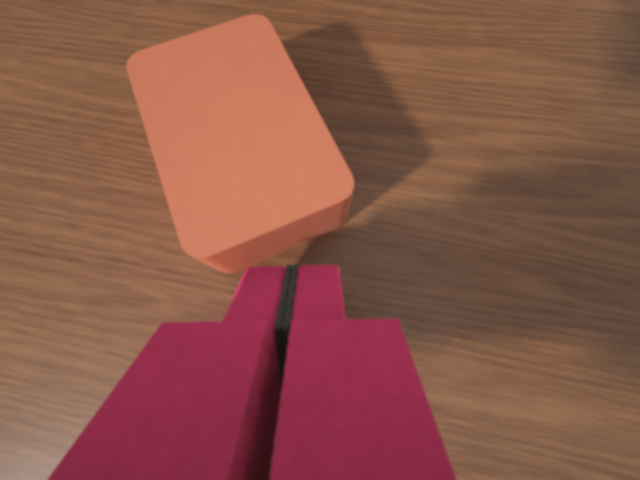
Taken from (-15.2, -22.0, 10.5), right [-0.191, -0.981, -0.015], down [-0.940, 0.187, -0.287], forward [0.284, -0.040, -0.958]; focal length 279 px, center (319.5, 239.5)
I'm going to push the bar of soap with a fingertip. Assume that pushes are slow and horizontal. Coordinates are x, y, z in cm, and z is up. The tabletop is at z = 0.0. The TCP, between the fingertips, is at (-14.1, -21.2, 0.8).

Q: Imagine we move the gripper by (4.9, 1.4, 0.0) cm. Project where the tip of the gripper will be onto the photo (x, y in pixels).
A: (237, 177)

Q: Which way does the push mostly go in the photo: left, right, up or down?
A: up

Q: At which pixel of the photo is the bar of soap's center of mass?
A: (241, 141)

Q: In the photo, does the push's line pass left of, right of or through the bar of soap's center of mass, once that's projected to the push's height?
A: Left of it

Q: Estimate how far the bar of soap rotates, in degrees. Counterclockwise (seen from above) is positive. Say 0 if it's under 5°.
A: -22

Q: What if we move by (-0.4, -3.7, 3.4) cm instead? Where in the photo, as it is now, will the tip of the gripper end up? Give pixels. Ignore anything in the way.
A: (443, 265)
